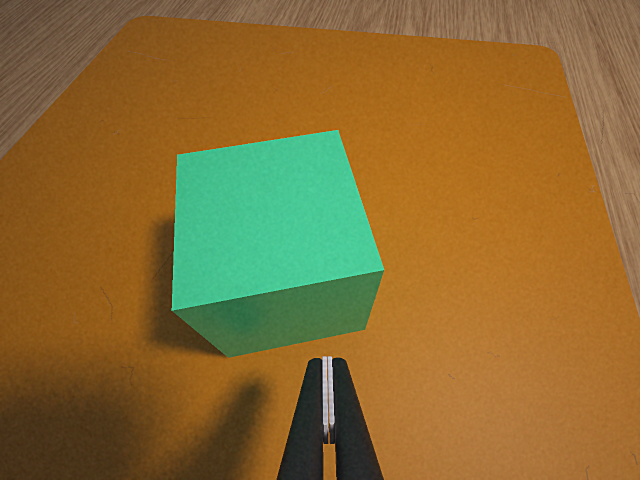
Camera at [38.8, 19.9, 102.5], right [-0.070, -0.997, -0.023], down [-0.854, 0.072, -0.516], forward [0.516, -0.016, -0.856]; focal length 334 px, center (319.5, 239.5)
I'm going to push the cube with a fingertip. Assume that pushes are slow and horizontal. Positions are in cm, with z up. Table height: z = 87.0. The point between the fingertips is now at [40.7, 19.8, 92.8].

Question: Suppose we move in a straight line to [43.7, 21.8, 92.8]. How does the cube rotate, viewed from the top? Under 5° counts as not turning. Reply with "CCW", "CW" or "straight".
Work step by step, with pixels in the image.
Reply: The push goes from [327, 365] to [256, 270].
In the image, it goes mostly up.
The center of mass is at [280, 250]. Projected to the push's height, it's at [270, 215].
The push's line passes left of the center of mass.
Pushing up, left of the center of mass, turns it clockwise.
Answer: CW

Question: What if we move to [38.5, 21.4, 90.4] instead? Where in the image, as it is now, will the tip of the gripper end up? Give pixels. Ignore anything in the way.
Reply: [279, 458]

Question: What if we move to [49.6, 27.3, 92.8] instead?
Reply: [128, 152]
